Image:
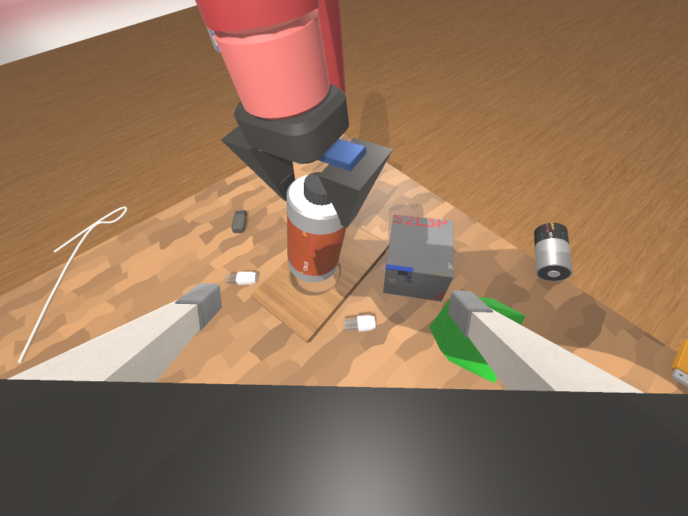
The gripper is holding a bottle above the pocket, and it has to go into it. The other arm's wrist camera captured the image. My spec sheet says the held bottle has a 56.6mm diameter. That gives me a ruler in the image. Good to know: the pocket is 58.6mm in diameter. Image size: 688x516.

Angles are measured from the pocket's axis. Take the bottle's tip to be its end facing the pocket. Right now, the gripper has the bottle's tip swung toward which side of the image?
Left
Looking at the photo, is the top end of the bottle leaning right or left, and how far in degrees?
Right, 12.5°
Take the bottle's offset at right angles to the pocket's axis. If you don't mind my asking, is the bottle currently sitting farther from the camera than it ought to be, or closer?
farther
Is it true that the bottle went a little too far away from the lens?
Yes
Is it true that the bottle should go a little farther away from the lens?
No
